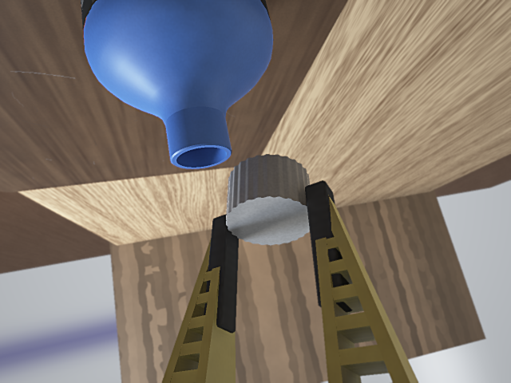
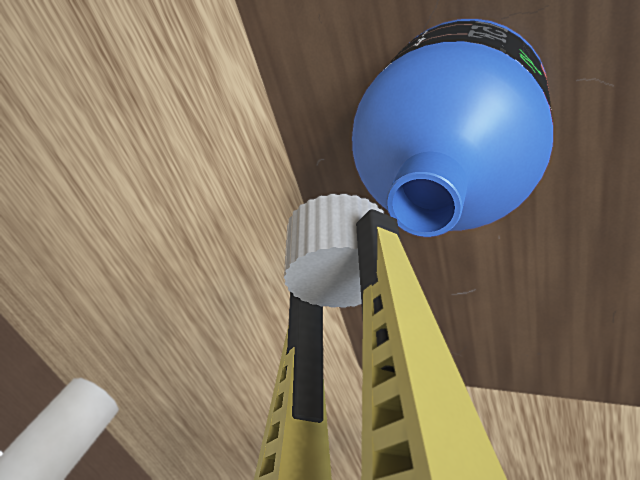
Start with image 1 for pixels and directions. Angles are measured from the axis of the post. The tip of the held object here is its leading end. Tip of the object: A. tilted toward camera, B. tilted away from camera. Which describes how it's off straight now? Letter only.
B
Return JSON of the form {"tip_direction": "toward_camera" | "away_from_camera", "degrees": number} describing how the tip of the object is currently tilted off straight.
{"tip_direction": "away_from_camera", "degrees": 23}
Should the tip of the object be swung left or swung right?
It should be swung left.
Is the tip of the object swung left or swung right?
It's swung right.
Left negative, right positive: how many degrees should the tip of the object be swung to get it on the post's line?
-10°
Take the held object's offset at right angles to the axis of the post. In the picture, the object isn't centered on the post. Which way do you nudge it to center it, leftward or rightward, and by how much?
Leftward, 18.6 mm
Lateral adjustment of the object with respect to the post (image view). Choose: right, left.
Left
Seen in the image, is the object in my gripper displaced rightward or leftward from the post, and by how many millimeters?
Rightward, 18.6 mm
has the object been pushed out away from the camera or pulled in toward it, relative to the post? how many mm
pushed out away from the camera, 5.0 mm
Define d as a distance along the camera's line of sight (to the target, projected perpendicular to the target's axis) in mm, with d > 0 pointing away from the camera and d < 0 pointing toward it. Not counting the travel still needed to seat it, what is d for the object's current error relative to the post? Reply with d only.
5.0
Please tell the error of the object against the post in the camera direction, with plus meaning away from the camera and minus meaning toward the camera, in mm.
+5.0 mm
